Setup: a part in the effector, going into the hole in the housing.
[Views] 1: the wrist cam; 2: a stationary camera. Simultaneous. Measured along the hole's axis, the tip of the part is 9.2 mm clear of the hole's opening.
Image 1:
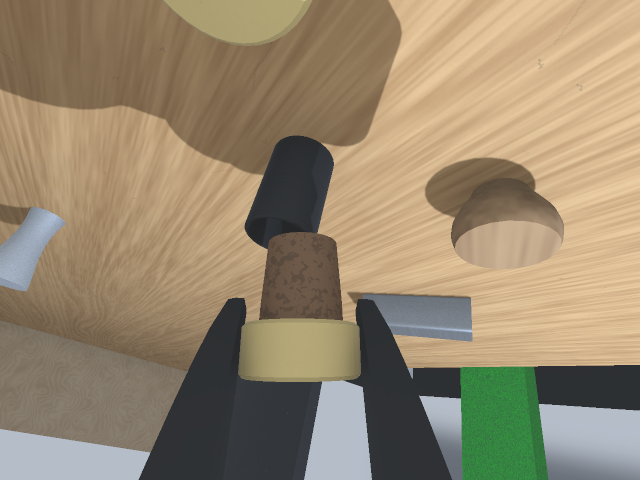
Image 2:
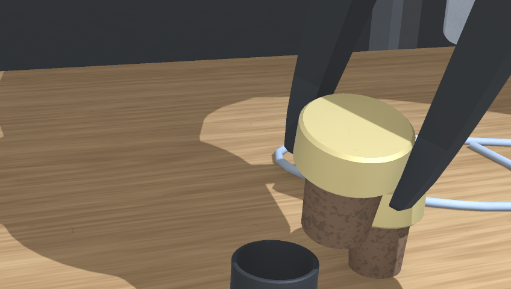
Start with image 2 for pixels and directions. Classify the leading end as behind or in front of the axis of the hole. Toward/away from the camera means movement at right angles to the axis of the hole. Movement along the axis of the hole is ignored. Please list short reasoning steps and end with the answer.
Image 2: leading end at (335, 225), hole at (275, 259)
Image 1: leading end at (302, 244), hole at (279, 237)
Let g be the gap along the axis, d the offset away from image 2's camera, and s the offset to the right in image 2
s ≈ 17.1 mm
In image 2 it looks 11.5 mm out along the axis: 0.88 g + 0.48 d - 0.02 s = 11.5
In image 1 it looks -0.2 mm out along the axis: 0.88 g - 0.36 d - 0.32 s = -0.2
Solving: g = 9.2 mm, d = 7.8 mm
=> behind

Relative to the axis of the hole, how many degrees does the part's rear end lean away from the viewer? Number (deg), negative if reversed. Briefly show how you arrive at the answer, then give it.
If it were straight, the part would be seen about 64° from end-on
It's seen about 49° from end-on
Its rear end leans 64 - 49 = 15° toward the viewer, so its leading end points away from the viewer
=> -15
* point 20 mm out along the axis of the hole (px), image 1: (263, 287)
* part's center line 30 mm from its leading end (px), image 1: (300, 346)
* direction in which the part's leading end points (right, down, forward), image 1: [0.00, -0.94, 0.33]
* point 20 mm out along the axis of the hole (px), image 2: (279, 198)
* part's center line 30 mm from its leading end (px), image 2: (352, 146)
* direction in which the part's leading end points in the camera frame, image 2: [-0.11, 0.80, 0.59]
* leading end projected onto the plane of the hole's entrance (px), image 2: (332, 252)
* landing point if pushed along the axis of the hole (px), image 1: (309, 219)

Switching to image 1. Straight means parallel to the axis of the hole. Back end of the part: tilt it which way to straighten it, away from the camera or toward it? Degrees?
Toward the camera, 9°
